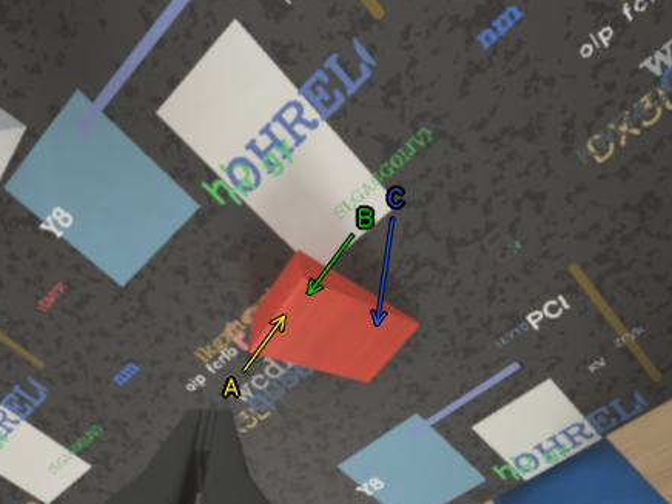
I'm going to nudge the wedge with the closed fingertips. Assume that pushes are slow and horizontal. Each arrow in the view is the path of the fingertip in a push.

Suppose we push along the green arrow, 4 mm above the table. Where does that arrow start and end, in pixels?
From [352, 235] to [309, 293]

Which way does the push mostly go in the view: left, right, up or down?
down

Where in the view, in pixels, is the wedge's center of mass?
[320, 320]

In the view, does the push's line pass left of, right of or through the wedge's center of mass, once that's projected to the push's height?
Left of it

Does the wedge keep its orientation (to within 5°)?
No.
